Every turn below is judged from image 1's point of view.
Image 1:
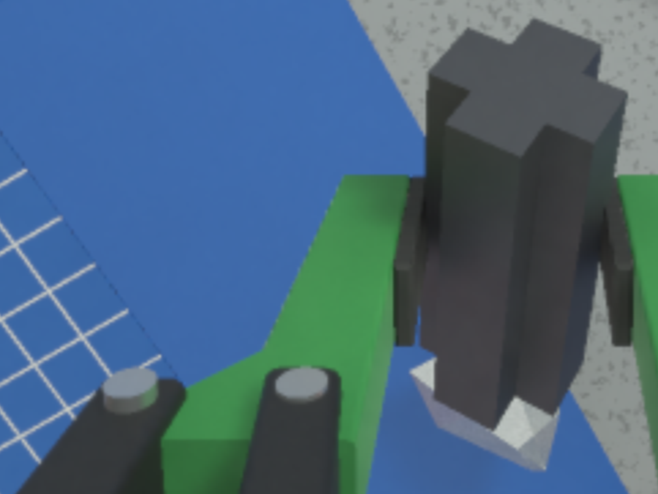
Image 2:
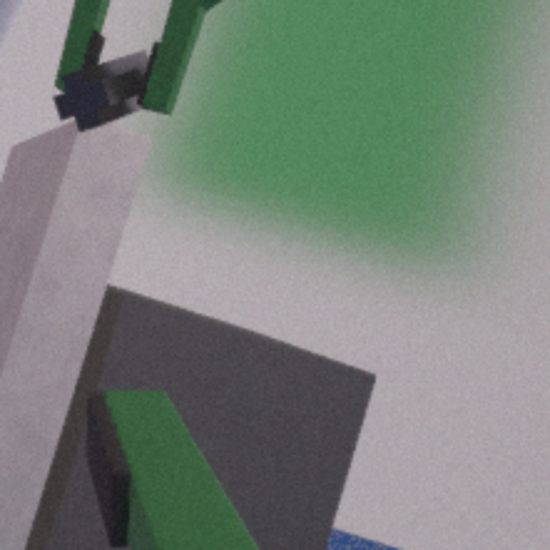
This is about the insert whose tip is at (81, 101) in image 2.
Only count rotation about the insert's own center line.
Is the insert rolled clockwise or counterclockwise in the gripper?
clockwise
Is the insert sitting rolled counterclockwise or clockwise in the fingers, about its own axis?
clockwise
